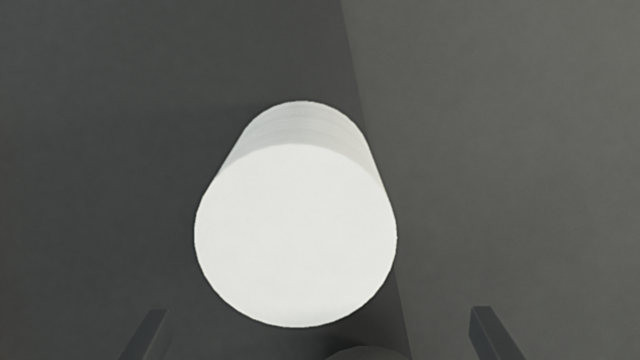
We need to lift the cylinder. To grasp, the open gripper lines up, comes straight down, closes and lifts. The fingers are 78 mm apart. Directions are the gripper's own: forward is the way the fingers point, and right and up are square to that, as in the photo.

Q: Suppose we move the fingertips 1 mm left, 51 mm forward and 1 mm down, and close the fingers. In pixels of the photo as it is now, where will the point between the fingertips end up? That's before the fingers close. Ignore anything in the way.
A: (317, 242)

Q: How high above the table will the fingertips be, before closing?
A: 17 mm

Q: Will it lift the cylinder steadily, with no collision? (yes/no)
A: no
